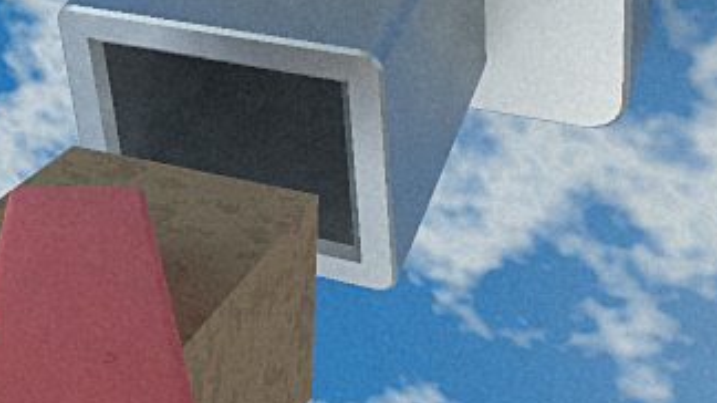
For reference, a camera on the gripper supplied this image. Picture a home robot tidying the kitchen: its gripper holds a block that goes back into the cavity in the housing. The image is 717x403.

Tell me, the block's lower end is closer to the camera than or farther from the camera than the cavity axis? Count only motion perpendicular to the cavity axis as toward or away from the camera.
Closer
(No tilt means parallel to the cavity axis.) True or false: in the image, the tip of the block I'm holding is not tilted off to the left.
True
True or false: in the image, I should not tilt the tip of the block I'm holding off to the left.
False
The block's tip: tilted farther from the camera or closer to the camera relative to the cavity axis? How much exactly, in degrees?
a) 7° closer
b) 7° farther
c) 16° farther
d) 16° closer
c
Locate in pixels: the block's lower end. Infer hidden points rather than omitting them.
(193, 263)
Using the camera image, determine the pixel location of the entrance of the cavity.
(223, 149)
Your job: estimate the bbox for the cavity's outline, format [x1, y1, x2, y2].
[97, 47, 351, 253]
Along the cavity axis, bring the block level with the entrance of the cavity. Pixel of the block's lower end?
(255, 155)
